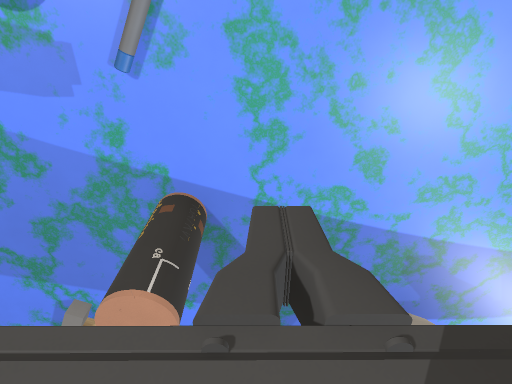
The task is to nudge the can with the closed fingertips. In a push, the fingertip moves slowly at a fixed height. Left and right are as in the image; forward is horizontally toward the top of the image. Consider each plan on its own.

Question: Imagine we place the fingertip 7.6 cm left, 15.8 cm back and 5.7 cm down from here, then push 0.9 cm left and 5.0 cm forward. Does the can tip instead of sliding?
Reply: Yes.

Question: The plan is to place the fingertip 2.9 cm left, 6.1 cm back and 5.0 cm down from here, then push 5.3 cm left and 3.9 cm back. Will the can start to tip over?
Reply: Yes.

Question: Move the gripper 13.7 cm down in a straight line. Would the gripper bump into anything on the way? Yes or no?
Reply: No
